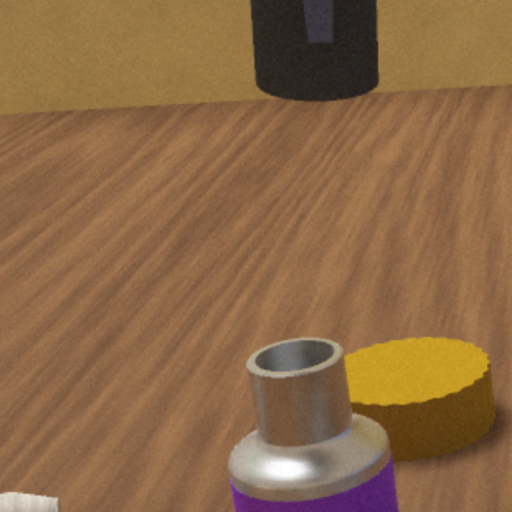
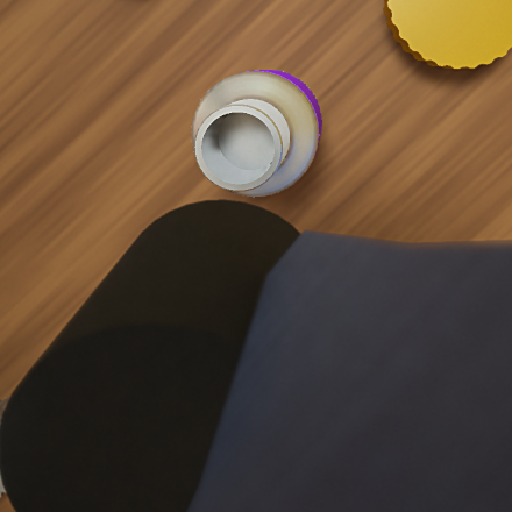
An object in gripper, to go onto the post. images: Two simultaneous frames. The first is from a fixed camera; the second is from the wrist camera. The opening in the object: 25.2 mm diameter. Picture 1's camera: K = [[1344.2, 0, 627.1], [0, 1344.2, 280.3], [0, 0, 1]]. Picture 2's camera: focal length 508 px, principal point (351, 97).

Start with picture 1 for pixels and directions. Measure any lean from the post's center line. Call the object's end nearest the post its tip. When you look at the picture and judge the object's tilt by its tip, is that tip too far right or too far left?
The tip is too far left.

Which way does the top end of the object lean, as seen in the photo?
Right

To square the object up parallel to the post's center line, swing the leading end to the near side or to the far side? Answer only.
Near side

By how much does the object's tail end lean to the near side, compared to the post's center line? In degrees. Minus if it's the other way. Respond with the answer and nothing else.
+7
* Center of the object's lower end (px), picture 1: (317, 82)
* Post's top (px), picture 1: (294, 355)
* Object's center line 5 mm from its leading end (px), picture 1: (317, 62)
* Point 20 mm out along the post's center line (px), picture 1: (283, 280)
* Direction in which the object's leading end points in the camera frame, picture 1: [-0.06, 0.90, 0.43]
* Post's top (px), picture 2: (238, 148)
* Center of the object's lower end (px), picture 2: (224, 294)
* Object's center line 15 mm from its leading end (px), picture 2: (193, 377)
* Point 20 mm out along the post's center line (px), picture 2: (220, 162)
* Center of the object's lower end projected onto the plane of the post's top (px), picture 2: (281, 181)
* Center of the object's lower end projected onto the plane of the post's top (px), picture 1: (353, 348)

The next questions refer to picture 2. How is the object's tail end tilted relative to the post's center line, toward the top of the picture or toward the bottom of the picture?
Down

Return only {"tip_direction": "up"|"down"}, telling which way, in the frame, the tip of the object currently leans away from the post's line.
{"tip_direction": "up"}
